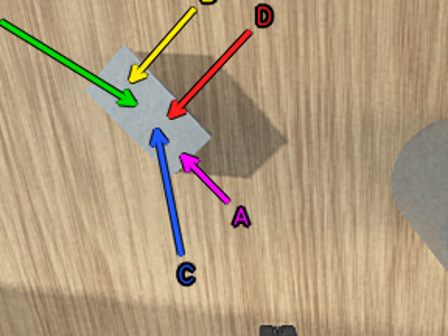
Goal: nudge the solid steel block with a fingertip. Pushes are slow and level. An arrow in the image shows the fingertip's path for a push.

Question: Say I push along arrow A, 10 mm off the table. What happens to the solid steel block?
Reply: It slides along with almost no turn.
